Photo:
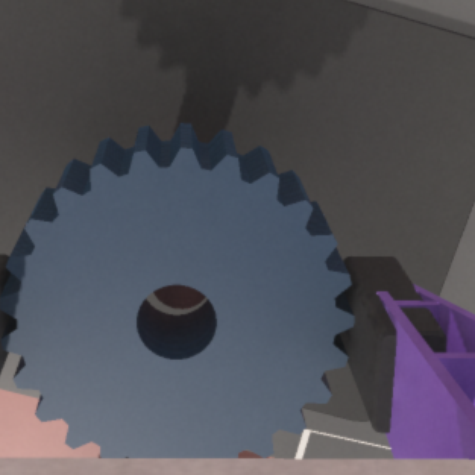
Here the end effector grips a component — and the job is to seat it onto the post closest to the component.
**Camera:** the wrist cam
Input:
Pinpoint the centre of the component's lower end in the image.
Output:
(176, 280)
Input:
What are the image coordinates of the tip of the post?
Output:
(181, 280)
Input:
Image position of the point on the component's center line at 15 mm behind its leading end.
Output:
(176, 313)
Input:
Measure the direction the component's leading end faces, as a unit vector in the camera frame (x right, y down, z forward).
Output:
[0.00, -0.30, 0.95]
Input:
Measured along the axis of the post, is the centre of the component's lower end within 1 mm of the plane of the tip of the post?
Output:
Yes
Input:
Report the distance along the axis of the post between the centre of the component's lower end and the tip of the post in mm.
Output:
0.3 mm
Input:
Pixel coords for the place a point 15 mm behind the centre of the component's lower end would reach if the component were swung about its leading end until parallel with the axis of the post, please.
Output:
(177, 313)
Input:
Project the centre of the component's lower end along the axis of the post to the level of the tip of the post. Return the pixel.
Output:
(176, 280)
